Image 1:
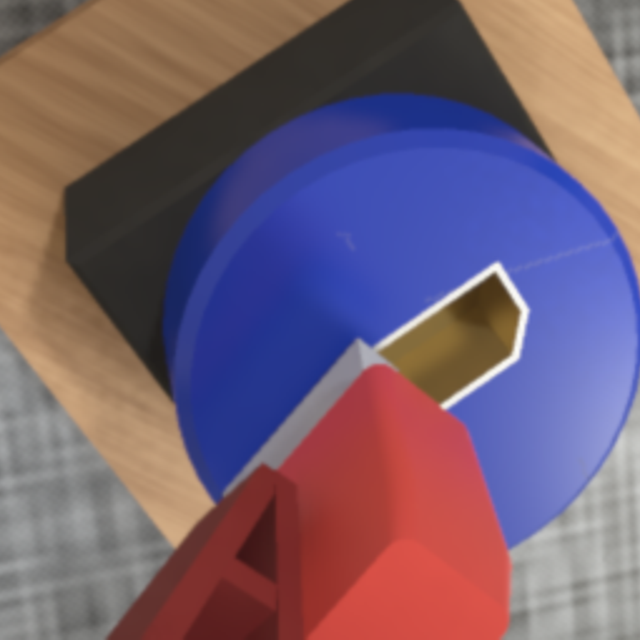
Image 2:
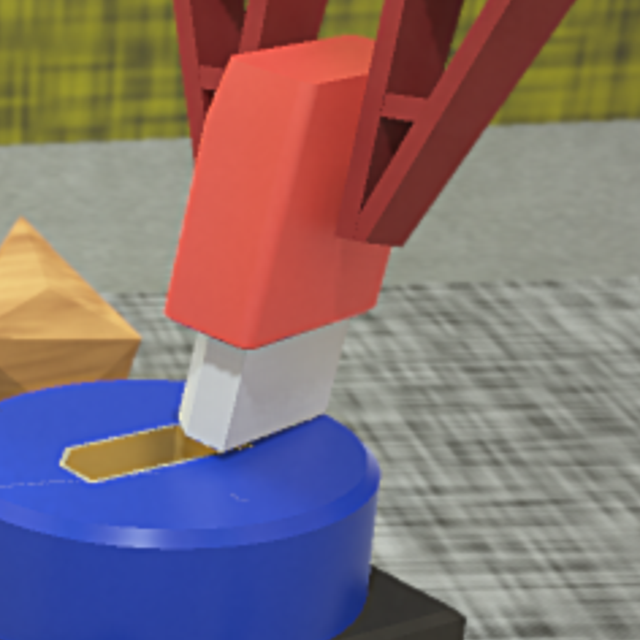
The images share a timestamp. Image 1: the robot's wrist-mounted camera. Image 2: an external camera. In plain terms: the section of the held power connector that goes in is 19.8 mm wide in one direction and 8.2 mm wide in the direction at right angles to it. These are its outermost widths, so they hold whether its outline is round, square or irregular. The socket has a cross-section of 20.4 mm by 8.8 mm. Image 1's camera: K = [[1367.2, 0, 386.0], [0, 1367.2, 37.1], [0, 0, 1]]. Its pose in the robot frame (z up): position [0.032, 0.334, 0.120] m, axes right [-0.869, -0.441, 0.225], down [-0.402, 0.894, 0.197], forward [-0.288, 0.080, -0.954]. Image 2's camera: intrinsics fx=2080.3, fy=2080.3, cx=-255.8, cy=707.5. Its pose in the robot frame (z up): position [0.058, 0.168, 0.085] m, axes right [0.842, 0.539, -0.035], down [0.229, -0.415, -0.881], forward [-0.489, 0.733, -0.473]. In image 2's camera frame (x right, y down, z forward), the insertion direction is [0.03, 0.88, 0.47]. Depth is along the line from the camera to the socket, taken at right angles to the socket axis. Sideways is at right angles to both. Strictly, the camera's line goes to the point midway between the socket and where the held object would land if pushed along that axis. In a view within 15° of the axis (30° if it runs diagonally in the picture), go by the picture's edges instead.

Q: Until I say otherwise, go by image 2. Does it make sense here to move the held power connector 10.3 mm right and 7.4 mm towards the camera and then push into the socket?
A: No. That move goes the wrong way. Swing the held power connector's tail end 8° left and 2° away from the camera, pivoting on its tip. Turn it 17° clockwise, as seen from its tail end. Shift the held power connector 10.3 mm left and 7.4 mm towards the camera. Then slide it straight in.
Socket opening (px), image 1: (431, 362)
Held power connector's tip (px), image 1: (323, 439)
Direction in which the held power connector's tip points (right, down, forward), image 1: [-0.09, -0.15, 0.98]
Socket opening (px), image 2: (147, 450)
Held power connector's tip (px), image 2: (244, 420)
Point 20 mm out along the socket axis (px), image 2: (158, 271)
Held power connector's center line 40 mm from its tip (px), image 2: (333, 58)
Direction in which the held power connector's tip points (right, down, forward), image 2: [-0.10, 0.84, 0.53]
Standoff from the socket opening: 1.2 mm
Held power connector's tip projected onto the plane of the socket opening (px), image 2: (243, 430)
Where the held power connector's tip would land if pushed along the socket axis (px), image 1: (321, 433)
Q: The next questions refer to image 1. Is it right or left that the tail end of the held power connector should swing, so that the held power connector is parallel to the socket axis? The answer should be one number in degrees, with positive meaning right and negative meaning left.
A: 6
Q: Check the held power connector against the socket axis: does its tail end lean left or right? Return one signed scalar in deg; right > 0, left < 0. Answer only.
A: -6
